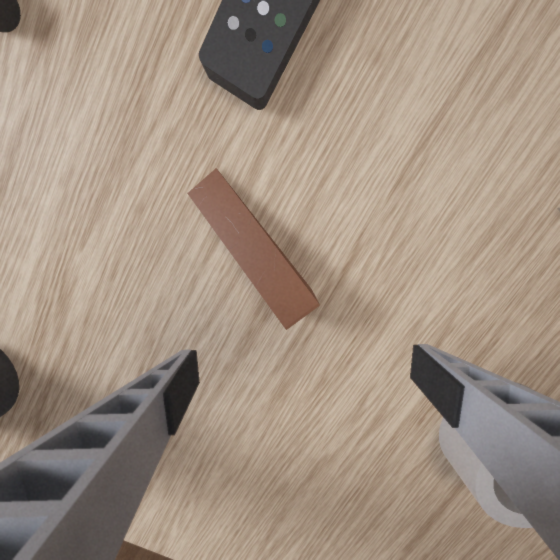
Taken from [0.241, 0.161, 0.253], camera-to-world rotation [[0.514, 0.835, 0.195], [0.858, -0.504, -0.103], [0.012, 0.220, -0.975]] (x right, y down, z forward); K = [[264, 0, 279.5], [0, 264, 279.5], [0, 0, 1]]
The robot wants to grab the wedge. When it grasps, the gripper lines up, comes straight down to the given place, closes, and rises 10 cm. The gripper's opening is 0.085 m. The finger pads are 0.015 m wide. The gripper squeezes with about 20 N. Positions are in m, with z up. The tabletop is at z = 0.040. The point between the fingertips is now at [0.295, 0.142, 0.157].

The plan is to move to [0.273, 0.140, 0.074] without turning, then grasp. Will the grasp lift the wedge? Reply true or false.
false
